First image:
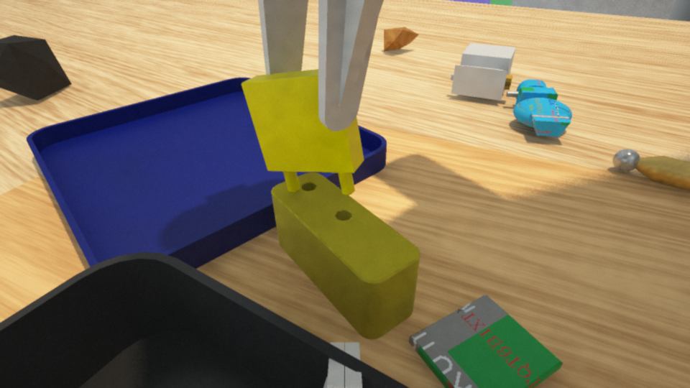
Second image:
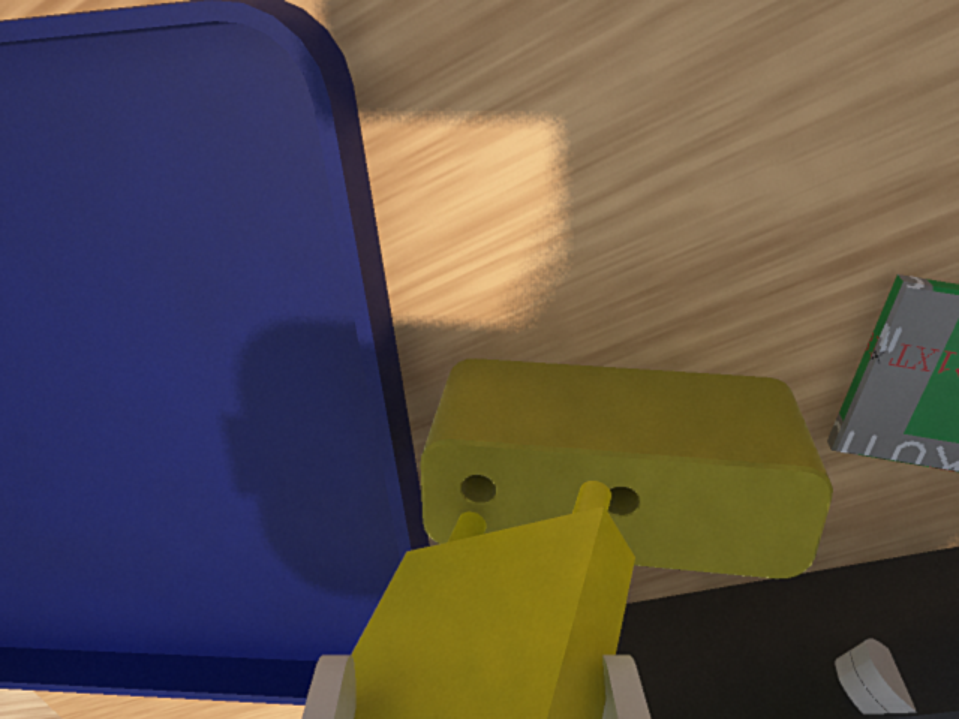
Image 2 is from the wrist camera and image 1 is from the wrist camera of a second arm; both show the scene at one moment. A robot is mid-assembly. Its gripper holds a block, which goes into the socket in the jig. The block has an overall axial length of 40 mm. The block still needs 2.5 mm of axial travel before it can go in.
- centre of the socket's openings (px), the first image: (325, 200)
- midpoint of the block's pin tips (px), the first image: (320, 191)
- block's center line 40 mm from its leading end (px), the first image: (293, 75)
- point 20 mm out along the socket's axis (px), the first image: (322, 149)
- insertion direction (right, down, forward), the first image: [0.02, 0.82, 0.57]
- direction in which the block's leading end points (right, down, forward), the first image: [0.18, 0.86, 0.48]
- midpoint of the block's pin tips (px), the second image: (532, 505)
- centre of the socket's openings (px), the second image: (549, 495)
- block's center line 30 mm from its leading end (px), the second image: (466, 676)
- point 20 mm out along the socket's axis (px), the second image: (540, 594)
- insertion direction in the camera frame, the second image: [0.13, -0.48, 0.87]
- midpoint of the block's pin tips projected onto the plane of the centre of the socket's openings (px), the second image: (533, 495)
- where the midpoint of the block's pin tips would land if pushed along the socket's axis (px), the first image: (321, 197)
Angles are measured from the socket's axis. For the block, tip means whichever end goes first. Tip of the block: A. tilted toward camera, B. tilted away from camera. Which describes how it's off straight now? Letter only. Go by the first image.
A
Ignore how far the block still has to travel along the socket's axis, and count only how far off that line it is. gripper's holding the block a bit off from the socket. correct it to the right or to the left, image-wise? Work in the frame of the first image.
to the right
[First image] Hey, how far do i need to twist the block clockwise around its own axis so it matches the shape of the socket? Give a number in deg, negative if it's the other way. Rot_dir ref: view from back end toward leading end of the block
31.0
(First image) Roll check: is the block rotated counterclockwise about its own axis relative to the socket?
yes
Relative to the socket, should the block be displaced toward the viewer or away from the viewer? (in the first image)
Toward the viewer
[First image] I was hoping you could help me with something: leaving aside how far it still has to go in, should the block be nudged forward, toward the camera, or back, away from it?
forward
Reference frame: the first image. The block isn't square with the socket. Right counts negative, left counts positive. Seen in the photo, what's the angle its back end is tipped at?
8.7°
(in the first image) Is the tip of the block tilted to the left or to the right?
The tip is tilted to the right.
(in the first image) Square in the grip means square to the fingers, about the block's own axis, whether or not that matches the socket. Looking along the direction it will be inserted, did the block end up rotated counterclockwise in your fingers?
Yes
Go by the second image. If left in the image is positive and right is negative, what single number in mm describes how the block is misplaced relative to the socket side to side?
+2.3 mm
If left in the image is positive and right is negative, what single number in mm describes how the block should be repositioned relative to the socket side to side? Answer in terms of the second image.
-2.3 mm
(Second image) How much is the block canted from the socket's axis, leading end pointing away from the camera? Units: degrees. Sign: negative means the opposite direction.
-4.2
